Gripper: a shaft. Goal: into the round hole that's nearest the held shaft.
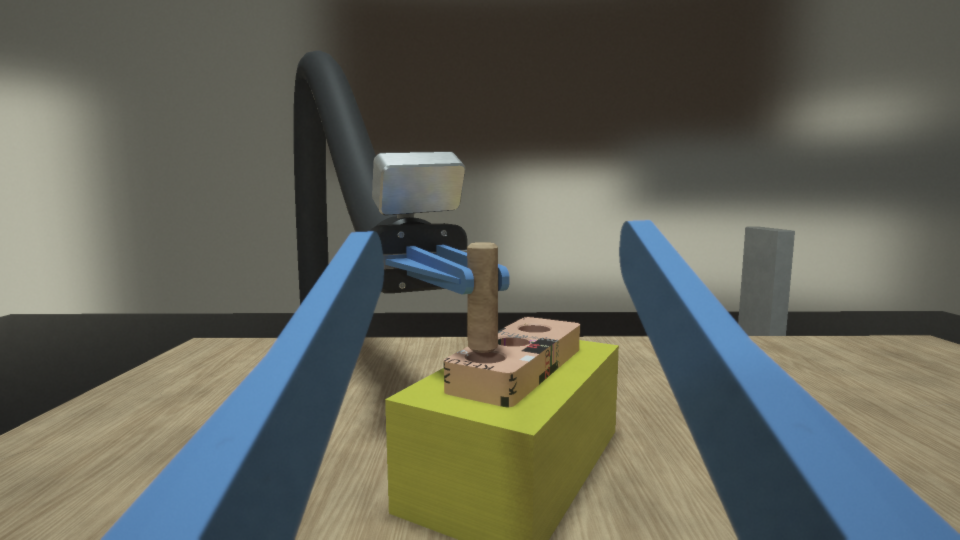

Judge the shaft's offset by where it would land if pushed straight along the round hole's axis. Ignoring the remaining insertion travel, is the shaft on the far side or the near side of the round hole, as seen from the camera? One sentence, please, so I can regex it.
It is on the far side.

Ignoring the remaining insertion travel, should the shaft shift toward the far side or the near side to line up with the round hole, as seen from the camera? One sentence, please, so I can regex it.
It should shift toward the near side.

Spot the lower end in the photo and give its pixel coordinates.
(482, 349)

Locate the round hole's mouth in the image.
(485, 356)

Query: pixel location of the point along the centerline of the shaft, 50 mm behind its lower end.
(482, 264)

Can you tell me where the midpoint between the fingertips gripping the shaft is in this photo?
(488, 281)

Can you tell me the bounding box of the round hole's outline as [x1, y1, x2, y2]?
[466, 350, 505, 362]

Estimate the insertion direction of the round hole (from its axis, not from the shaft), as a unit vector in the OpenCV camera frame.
[0.00, 0.99, 0.15]

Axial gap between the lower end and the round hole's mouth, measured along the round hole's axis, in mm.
3 mm

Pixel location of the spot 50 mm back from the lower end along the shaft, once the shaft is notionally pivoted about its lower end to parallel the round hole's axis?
(482, 264)

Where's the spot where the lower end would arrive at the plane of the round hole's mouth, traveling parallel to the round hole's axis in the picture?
(482, 353)
